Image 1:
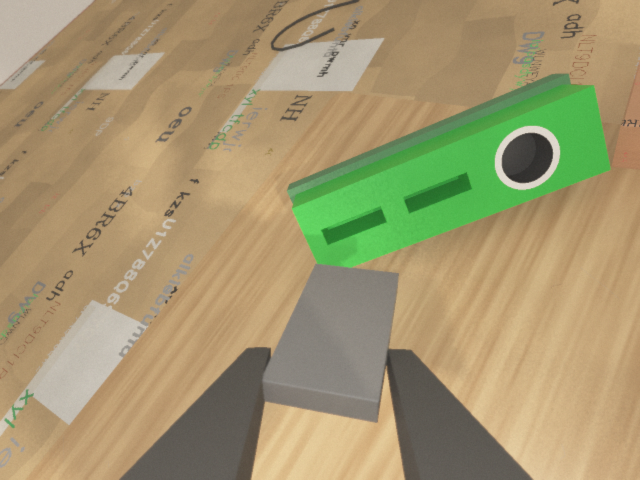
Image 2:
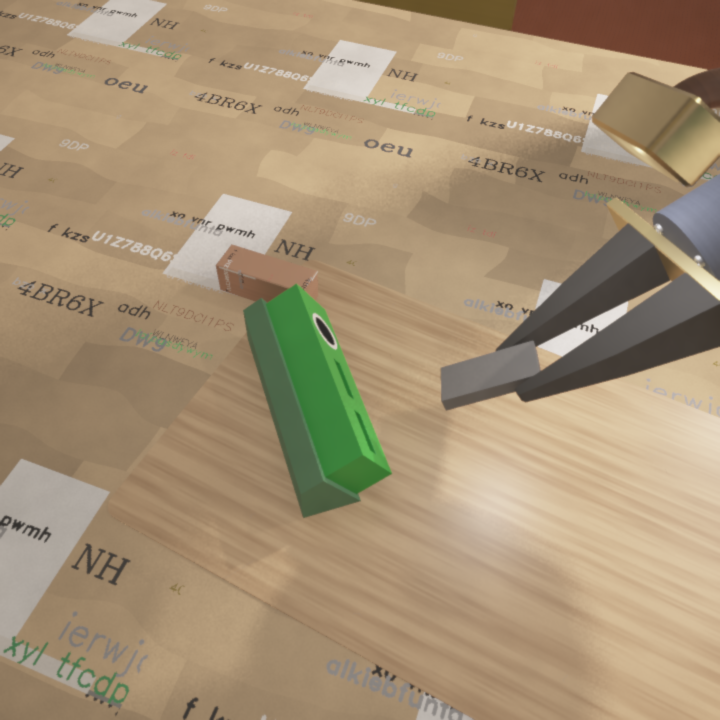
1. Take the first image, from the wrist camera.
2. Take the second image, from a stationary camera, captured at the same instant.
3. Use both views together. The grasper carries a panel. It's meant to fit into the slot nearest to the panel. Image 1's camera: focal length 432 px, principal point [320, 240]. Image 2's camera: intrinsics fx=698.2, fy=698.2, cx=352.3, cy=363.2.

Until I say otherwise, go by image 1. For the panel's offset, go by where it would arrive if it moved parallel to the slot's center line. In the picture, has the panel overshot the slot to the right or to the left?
It has overshot to the left.

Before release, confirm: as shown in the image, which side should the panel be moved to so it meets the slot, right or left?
Right

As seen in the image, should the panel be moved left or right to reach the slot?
Right

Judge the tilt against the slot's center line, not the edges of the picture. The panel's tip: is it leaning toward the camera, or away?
toward

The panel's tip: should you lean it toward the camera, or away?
away

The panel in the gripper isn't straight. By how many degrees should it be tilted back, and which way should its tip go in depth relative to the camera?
7.0°, tip away from the camera

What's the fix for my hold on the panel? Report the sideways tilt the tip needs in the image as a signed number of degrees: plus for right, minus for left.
-13.8°

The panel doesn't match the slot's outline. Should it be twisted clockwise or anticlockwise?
anticlockwise

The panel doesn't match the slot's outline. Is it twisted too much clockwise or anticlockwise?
clockwise
